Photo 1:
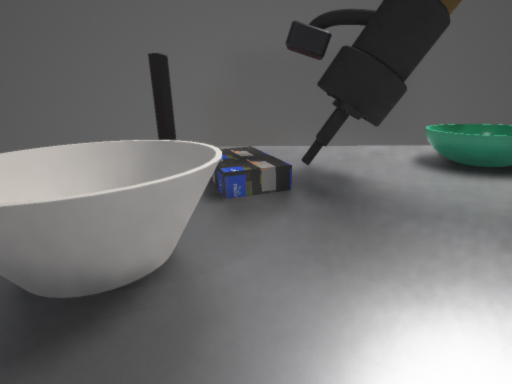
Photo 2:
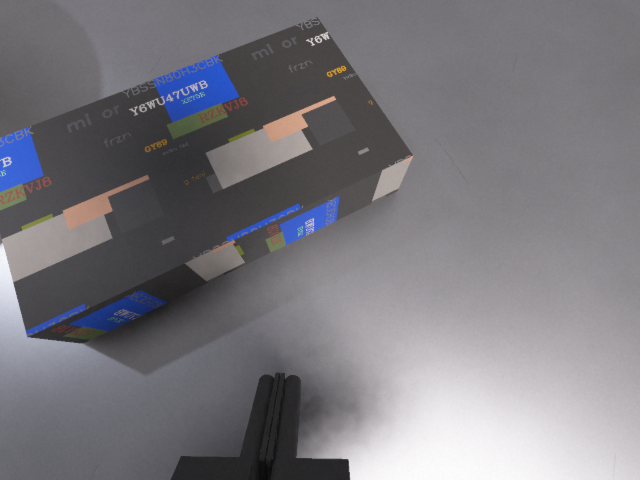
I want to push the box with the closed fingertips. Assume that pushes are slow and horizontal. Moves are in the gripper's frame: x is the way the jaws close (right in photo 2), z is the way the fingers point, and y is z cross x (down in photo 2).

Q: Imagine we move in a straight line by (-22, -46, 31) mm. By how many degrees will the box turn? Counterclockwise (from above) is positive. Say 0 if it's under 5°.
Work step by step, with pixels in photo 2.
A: The push goes from (280, 387) to (222, 207).
In photo 2, it goes mostly up.
The center of mass is at (206, 170).
The push's line passes through the center of mass.
Pushing up, through the center of mass, slides it with almost no turn.
Answer: 0

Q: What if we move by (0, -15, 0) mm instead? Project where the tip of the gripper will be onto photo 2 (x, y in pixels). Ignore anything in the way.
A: (280, 339)
